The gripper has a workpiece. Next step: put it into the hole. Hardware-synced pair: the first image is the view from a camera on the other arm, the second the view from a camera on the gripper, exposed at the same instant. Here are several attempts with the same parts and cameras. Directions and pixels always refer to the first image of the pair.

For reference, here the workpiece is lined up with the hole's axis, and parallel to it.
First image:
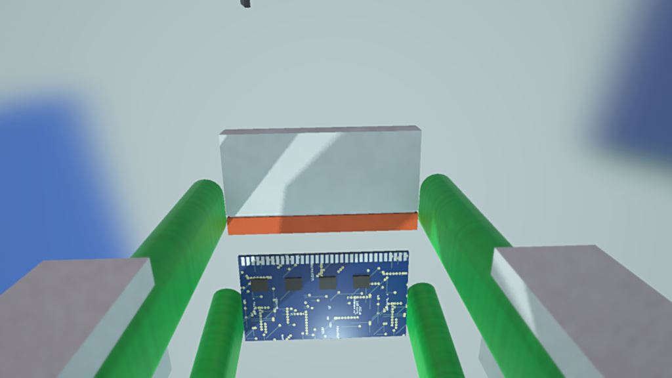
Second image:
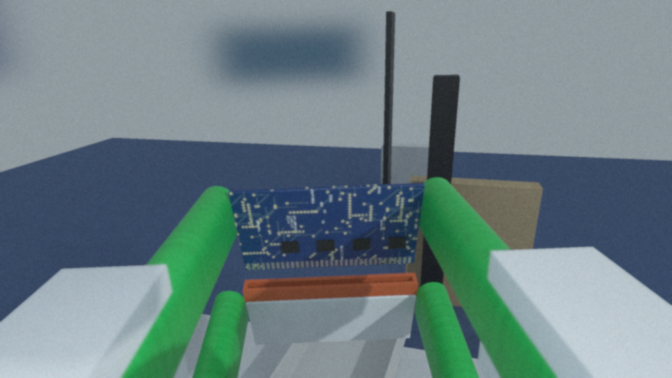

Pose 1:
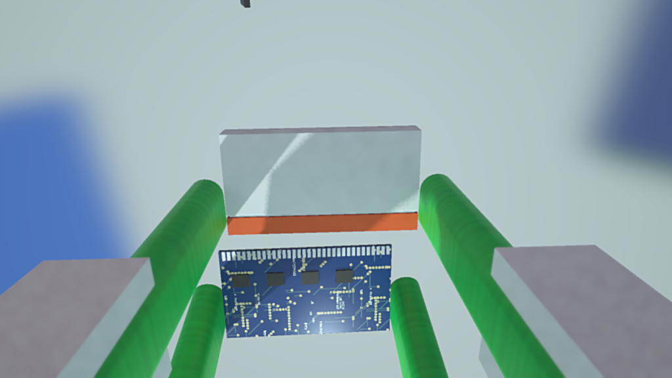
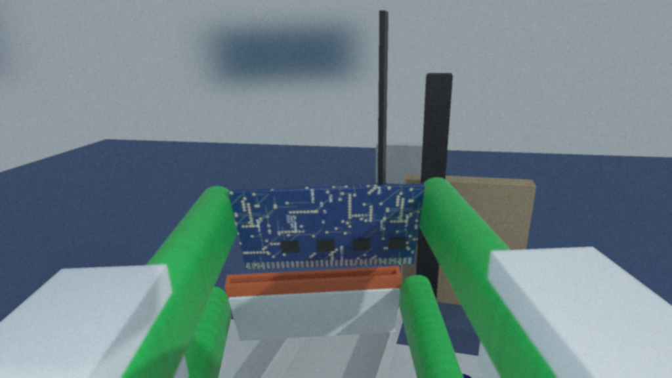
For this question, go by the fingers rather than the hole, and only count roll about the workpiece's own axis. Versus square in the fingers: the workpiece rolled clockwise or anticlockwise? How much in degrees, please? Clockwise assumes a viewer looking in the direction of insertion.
Clockwise, 1 degree
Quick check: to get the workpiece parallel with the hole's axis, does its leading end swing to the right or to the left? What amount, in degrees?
0 degrees
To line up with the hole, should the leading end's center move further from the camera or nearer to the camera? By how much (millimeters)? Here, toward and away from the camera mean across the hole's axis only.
Further, 1 mm
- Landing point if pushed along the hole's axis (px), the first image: (305, 231)
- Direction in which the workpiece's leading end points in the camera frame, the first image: [-0.02, -0.96, -0.27]

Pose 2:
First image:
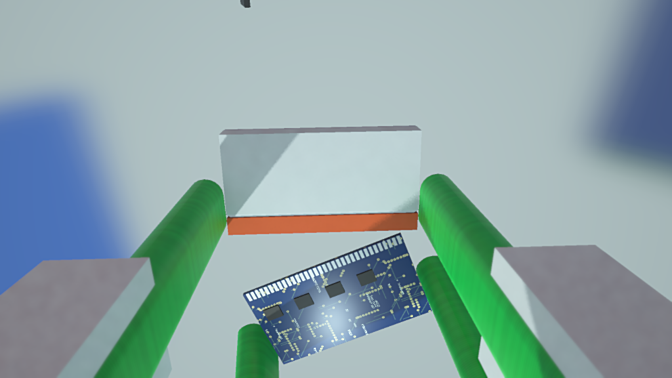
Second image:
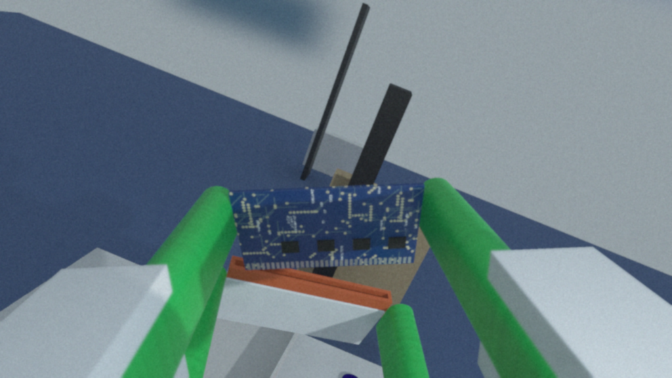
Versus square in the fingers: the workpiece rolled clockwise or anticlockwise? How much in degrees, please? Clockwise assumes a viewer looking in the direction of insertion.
0 degrees
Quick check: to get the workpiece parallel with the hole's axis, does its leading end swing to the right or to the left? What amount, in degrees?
Right, 22 degrees
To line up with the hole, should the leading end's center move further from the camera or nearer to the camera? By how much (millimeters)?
Further, 2 mm
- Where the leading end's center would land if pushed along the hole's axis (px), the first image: (319, 231)
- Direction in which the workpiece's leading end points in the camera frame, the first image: [-0.39, -0.86, -0.32]

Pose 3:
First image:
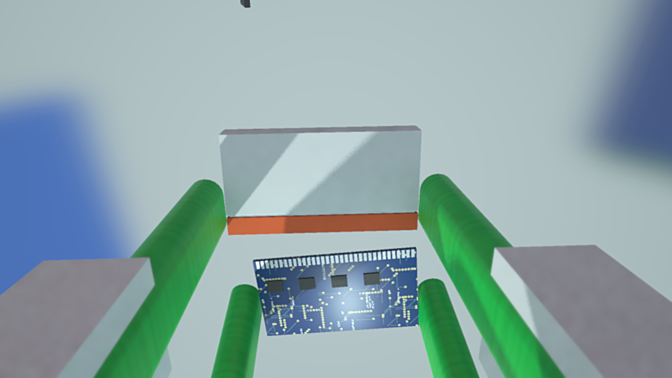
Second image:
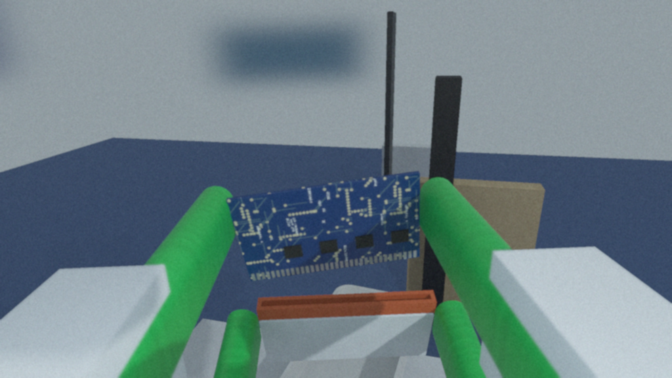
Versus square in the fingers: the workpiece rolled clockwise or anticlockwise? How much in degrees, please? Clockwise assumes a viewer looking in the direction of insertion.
Anticlockwise, 3 degrees
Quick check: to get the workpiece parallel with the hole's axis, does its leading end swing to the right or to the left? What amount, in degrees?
Right, 5 degrees
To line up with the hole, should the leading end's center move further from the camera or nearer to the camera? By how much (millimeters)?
Nearer, 6 mm
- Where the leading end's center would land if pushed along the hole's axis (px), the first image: (333, 224)
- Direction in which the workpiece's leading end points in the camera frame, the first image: [-0.10, -0.93, -0.35]

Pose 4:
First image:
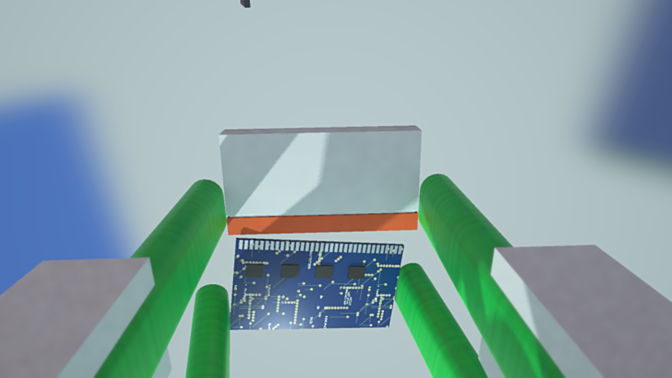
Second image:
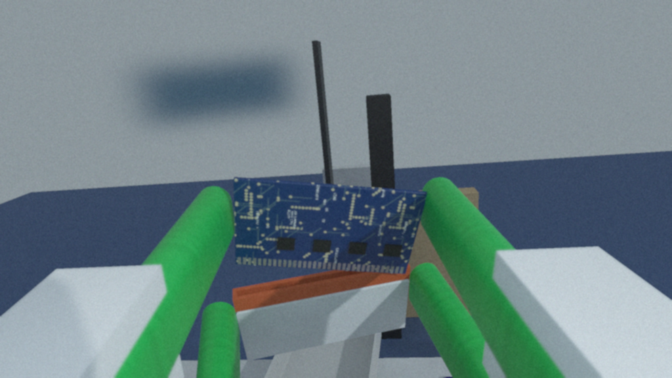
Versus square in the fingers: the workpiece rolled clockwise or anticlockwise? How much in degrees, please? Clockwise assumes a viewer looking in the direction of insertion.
0 degrees
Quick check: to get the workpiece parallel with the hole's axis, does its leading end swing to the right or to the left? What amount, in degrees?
Left, 8 degrees
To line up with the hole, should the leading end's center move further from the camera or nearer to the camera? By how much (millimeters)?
0 mm
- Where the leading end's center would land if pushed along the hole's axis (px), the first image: (323, 229)
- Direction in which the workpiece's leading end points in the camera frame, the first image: [0.13, -0.96, -0.25]
